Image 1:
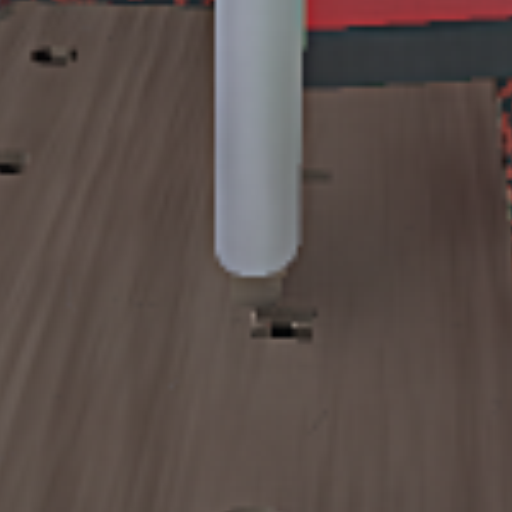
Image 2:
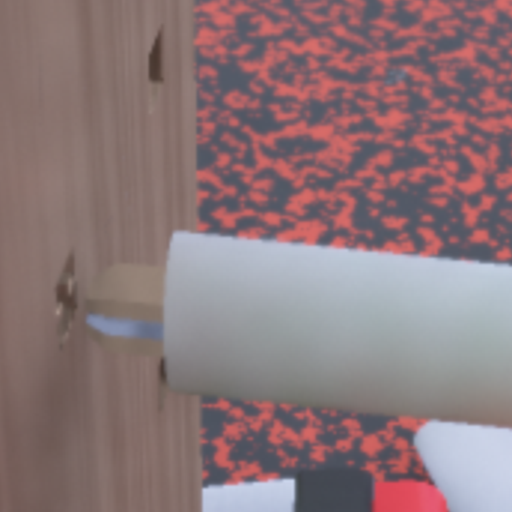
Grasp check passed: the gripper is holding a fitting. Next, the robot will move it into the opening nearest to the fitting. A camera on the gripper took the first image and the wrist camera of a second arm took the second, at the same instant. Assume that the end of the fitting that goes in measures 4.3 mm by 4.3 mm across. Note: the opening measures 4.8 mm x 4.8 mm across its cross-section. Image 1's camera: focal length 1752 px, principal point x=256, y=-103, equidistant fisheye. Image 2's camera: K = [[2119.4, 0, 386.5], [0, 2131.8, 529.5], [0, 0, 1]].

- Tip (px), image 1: x=256, y=300
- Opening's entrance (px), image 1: x=283, y=323
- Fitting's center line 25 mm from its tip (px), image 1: x=259, y=28
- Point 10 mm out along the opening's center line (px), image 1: x=284, y=218
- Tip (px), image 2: x=89, y=304
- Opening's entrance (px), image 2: x=66, y=298
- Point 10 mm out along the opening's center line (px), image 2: x=217, y=314
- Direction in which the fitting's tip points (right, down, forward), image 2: [-0.99, -0.11, 0.06]
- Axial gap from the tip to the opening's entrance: 0.9 mm
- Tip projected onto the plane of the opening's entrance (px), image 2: x=76, y=303
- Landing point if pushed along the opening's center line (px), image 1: x=256, y=309

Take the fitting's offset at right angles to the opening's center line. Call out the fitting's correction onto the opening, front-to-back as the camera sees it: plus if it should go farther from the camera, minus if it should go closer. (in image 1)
-2.2 mm

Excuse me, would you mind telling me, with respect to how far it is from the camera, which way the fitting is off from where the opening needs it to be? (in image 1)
Too far from the camera

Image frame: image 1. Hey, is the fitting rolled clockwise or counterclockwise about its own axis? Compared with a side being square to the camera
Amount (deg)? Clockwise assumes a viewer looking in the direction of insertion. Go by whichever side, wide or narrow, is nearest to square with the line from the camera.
Hard to tell from this view: somewhere between 45° clockwise and 2° counterclockwise. I'd look again from closer, or from another side.
